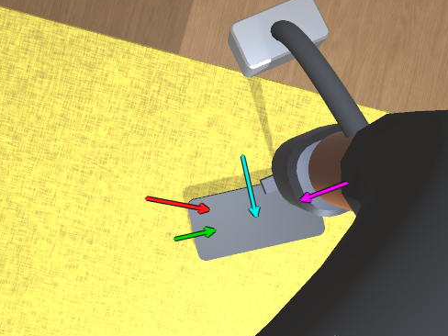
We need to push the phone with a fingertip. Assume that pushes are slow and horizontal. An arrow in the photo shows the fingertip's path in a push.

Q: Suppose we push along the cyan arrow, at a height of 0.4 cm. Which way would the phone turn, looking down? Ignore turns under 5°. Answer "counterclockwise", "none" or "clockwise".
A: none
